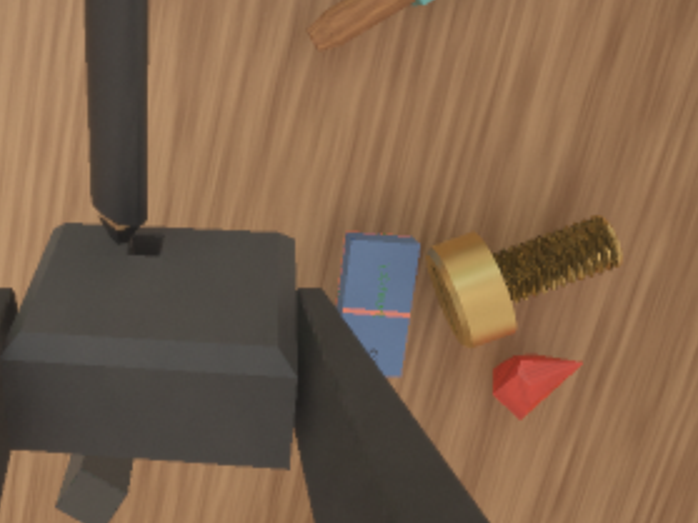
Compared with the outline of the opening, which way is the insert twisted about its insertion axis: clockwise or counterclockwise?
It's twisted counterclockwise.
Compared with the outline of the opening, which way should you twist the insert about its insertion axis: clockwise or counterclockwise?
Twist it clockwise.
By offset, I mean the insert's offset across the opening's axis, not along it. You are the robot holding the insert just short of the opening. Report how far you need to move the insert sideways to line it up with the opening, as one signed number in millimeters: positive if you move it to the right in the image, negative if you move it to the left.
+3.5 mm
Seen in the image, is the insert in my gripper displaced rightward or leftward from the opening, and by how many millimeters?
Leftward, 3.5 mm
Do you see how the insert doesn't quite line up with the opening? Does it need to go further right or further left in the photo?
It needs to go further right.
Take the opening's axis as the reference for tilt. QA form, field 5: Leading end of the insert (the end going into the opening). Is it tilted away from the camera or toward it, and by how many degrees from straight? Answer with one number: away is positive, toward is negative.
2°
